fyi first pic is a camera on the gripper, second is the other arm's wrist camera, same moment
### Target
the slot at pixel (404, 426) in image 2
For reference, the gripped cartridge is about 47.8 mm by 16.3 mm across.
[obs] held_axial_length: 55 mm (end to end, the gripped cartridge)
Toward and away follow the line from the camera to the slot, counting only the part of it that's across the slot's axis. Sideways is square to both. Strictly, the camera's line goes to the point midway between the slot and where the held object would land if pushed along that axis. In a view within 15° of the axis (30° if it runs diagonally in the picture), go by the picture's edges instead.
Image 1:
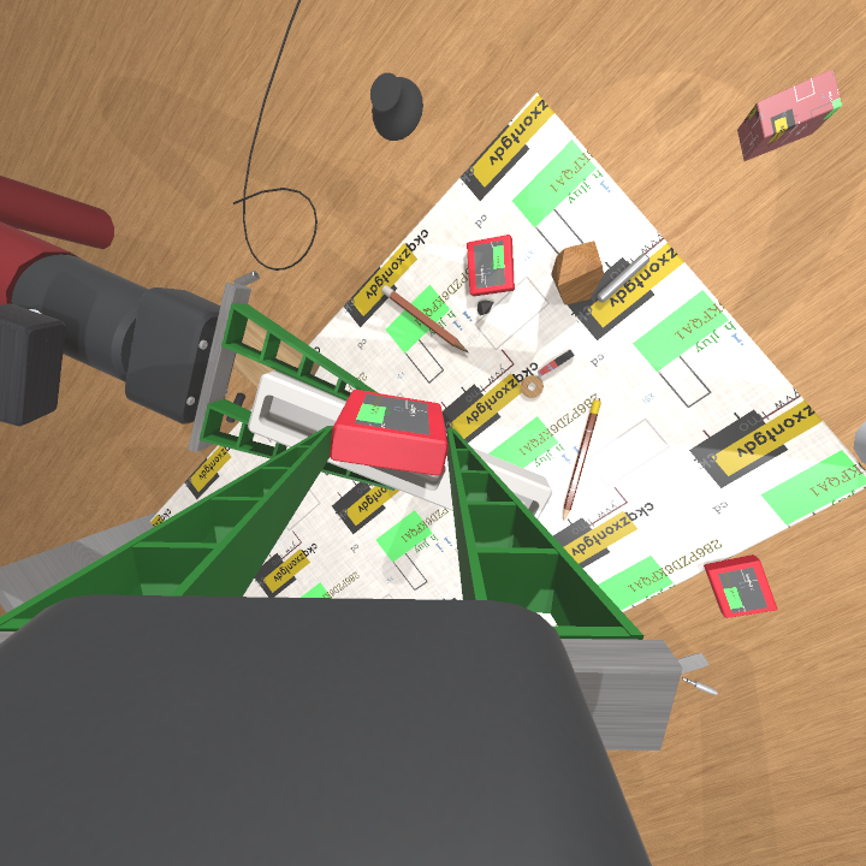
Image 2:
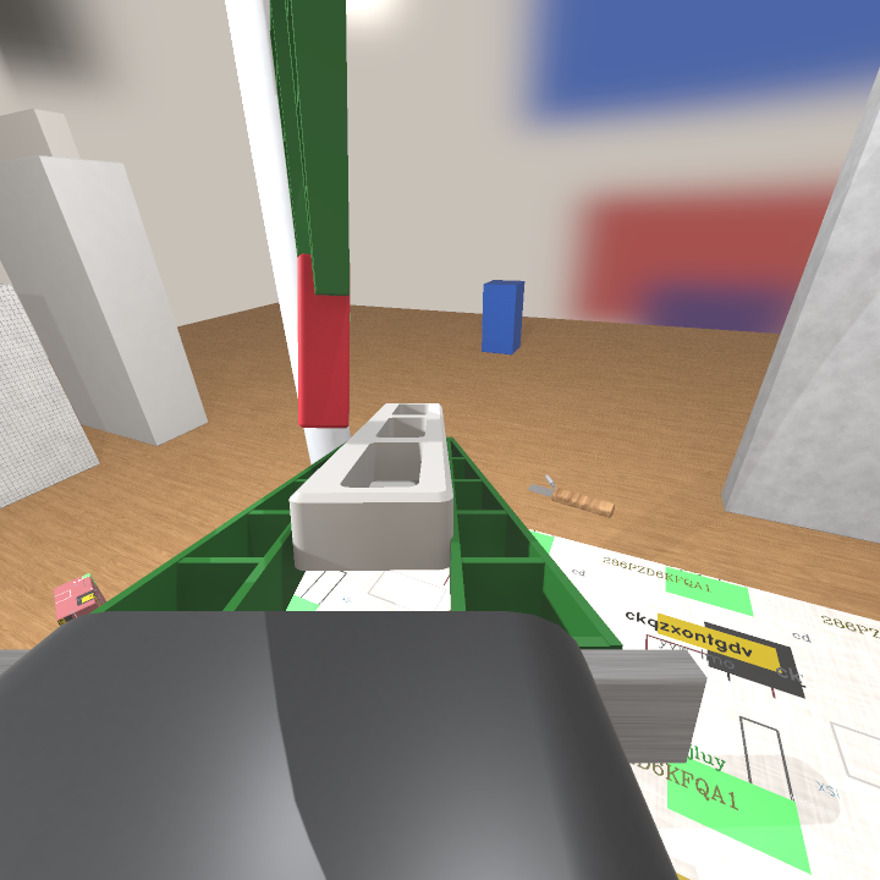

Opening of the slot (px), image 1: (401, 463)
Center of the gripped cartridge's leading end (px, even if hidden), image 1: (395, 410)
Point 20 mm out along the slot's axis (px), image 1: (395, 477)
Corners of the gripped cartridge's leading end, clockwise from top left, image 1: (353, 390), (439, 404), (434, 429), (350, 415)
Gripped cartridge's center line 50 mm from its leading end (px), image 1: (389, 447)
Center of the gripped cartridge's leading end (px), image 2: (327, 424)
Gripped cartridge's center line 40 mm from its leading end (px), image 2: (327, 317)
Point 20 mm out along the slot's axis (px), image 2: (403, 377)
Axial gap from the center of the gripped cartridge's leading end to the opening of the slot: 2.9 mm
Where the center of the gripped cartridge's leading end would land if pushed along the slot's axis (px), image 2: (327, 432)
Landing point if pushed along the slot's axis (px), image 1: (396, 409)

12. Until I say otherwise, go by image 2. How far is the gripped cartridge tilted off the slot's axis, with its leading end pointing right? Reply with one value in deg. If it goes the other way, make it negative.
-3

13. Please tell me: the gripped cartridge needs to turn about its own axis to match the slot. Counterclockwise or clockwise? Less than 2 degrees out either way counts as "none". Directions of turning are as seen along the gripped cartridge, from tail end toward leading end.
Clockwise

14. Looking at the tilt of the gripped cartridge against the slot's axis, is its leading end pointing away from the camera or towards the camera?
Towards

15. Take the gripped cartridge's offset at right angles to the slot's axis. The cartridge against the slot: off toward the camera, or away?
toward the camera

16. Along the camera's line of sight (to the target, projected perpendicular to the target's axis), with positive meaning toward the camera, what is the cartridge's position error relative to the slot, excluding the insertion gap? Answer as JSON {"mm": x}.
{"mm": 8.8}

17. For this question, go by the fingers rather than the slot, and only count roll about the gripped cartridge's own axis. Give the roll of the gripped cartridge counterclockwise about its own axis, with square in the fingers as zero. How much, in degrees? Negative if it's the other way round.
-9

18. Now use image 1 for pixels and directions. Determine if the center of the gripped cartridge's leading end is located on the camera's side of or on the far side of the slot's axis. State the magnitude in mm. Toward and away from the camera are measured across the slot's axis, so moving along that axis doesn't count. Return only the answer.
Camera's side, 27.8 mm

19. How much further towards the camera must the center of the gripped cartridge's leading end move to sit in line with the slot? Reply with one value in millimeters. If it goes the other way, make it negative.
-27.8
